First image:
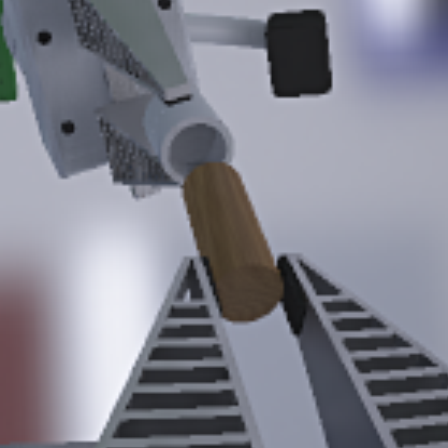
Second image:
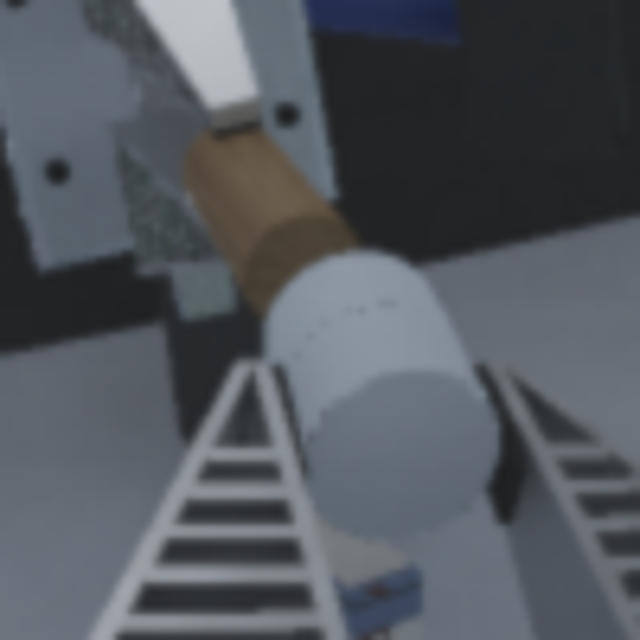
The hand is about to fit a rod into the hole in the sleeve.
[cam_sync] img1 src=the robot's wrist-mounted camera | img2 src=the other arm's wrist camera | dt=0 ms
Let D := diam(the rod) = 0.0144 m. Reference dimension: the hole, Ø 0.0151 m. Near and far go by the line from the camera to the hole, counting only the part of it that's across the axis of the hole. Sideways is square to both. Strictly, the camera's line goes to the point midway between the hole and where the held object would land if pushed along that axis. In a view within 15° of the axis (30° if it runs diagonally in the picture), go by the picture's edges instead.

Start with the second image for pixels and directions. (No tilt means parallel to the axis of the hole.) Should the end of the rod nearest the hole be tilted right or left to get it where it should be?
left

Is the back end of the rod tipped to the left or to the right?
left

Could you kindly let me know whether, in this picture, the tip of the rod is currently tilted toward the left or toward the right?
The tip is tilted toward the right.

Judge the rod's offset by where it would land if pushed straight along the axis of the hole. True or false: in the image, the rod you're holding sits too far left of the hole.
True

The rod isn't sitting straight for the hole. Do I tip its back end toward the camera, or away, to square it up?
Toward

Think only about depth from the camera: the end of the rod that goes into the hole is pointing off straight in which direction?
Toward the camera
